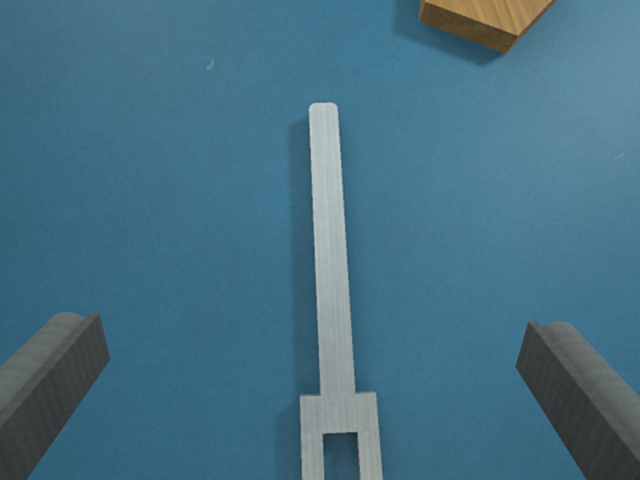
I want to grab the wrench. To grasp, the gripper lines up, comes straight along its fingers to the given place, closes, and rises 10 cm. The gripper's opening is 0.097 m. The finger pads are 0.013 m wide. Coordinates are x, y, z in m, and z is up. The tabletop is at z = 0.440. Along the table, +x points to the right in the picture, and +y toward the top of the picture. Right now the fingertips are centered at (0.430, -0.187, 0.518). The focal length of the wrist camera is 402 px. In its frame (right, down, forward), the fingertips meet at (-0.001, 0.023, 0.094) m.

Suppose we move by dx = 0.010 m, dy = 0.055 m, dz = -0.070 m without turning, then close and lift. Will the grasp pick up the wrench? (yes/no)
yes
